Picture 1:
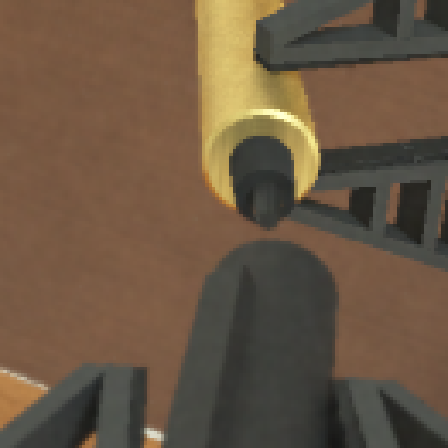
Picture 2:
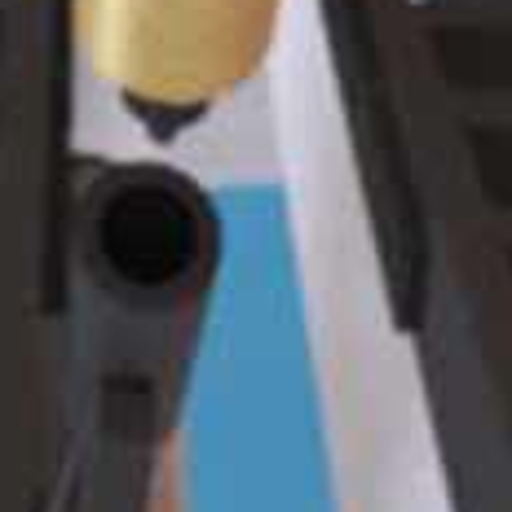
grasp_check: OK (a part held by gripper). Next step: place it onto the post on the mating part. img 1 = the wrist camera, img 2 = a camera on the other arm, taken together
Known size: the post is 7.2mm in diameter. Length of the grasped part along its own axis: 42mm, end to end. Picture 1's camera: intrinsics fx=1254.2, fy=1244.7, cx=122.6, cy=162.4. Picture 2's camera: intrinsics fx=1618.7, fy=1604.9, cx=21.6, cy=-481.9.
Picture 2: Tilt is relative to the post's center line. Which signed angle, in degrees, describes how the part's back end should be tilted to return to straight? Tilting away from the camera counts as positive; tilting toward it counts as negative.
-8.0°
